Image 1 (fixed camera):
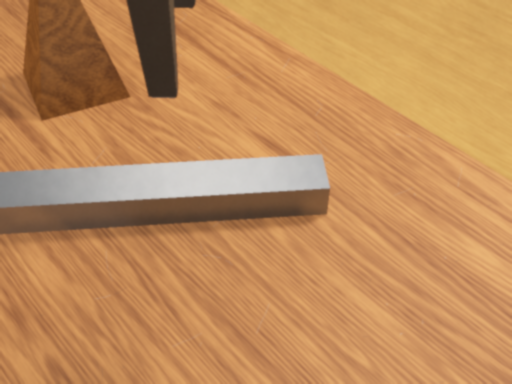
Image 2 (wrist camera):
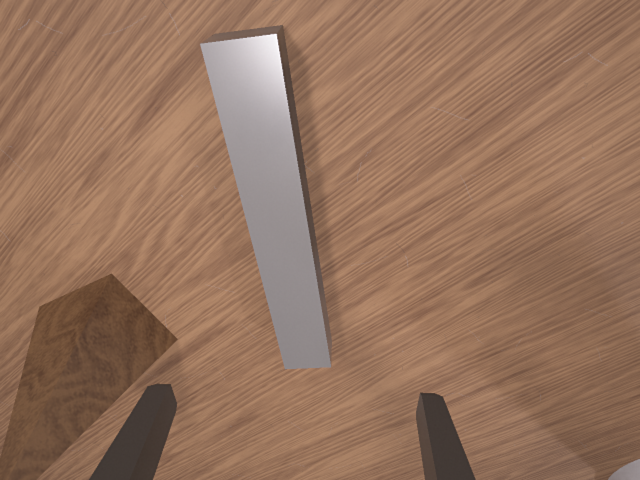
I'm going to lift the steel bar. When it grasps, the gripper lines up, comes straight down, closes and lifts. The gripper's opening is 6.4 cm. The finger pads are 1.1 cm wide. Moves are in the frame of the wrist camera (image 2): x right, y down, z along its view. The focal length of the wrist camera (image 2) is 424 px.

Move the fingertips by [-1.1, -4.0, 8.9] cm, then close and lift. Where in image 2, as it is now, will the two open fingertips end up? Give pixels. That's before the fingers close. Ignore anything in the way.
[215, 241] and [350, 244]

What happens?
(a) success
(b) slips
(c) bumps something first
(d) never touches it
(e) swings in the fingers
a
